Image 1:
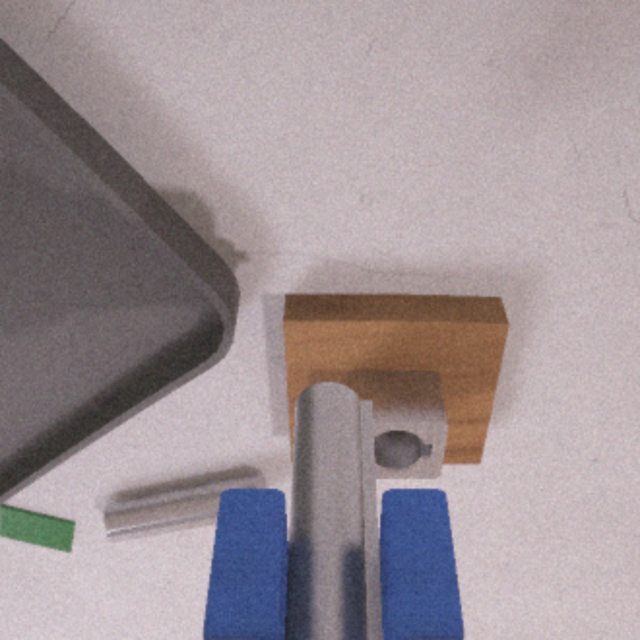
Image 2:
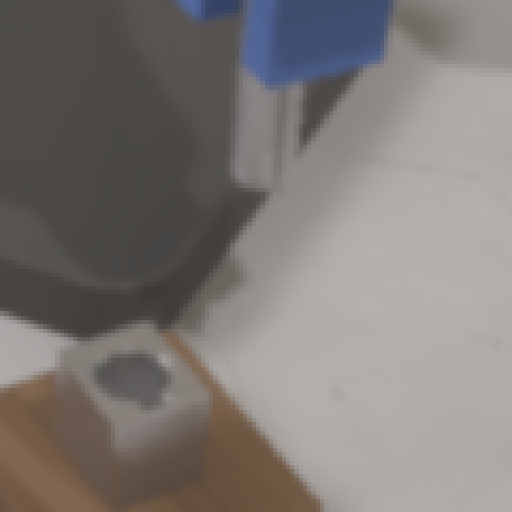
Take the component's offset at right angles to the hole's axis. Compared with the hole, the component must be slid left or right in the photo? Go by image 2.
Left
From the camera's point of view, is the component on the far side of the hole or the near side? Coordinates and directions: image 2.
The far side
